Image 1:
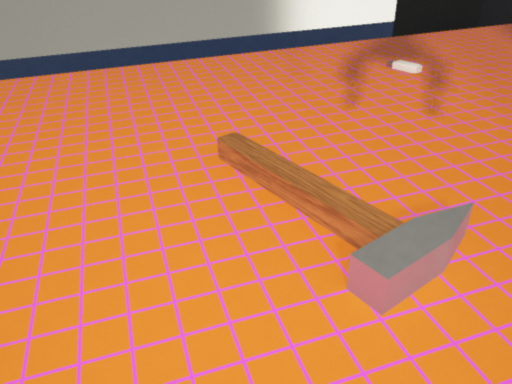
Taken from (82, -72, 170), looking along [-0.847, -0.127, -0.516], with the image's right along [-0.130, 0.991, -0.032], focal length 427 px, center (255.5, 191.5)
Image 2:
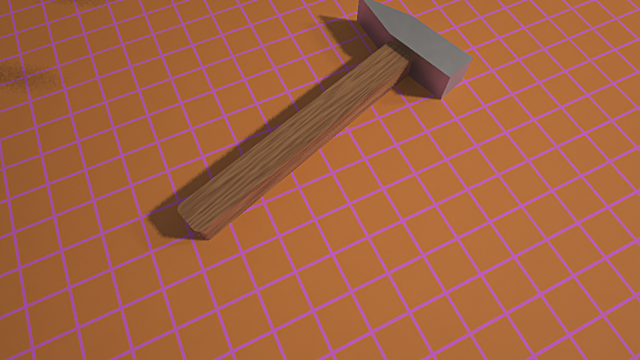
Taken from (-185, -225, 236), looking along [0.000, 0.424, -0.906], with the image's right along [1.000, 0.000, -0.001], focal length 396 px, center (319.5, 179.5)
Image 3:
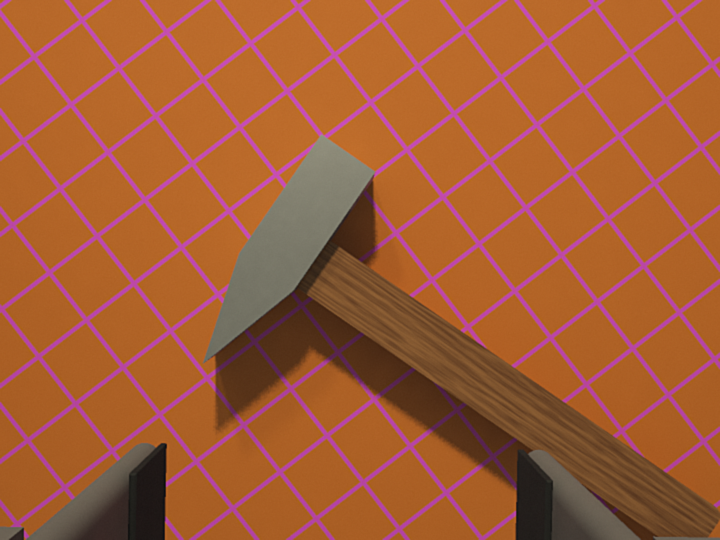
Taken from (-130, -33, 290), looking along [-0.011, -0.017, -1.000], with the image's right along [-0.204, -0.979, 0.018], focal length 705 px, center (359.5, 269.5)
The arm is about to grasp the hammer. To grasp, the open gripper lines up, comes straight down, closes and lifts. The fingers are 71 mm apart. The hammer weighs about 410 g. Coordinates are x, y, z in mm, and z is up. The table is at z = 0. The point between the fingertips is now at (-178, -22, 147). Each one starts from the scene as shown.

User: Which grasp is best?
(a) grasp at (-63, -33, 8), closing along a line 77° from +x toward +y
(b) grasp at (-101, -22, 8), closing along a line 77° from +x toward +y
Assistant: (b)
